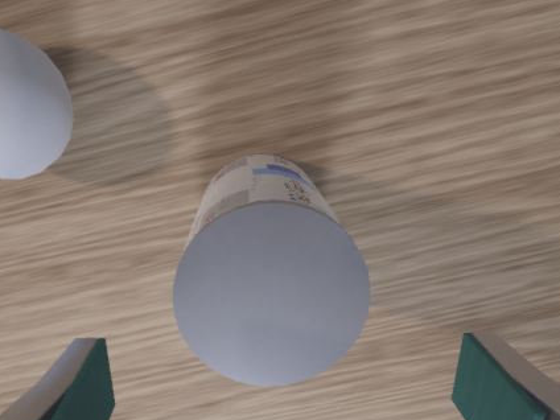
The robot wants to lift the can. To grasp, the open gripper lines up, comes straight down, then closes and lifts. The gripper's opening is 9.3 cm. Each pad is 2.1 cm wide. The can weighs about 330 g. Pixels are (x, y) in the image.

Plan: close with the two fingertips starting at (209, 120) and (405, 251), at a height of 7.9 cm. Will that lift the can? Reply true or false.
false
